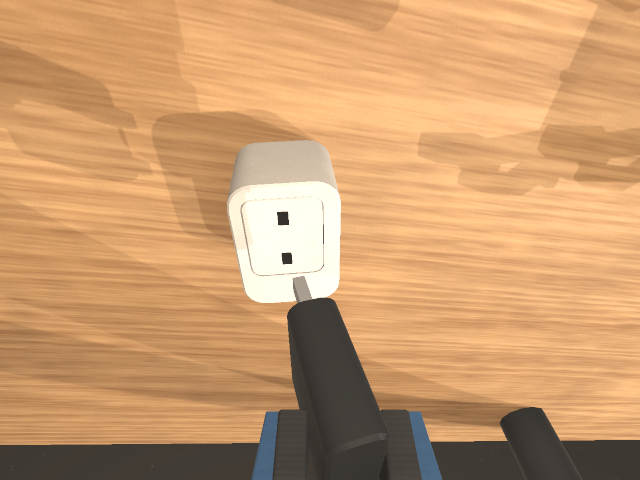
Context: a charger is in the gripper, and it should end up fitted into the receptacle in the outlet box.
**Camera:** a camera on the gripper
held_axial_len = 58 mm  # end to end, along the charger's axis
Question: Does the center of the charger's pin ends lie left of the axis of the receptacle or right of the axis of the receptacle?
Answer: right

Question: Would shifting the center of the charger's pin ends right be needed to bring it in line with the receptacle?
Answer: no

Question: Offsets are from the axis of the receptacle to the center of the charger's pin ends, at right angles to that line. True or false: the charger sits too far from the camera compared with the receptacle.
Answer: True

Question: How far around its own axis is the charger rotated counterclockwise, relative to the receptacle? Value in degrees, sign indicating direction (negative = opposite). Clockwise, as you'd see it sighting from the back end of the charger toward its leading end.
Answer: -1

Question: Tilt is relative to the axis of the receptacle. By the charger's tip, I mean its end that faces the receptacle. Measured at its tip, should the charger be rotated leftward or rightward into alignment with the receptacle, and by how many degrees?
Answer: Rightward, 11°

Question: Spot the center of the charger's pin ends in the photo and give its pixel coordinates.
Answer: (299, 303)

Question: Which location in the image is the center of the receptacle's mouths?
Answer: (285, 239)

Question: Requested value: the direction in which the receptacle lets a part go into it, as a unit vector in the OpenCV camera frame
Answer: [-0.09, -0.62, 0.78]

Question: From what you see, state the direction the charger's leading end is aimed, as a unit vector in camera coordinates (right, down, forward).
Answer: [-0.27, -0.62, 0.74]

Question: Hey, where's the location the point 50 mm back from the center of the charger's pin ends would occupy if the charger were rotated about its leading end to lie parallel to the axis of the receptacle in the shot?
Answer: (309, 453)

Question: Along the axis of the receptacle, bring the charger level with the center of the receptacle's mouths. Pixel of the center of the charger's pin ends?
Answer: (295, 240)

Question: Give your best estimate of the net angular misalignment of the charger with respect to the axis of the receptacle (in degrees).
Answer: 11 degrees
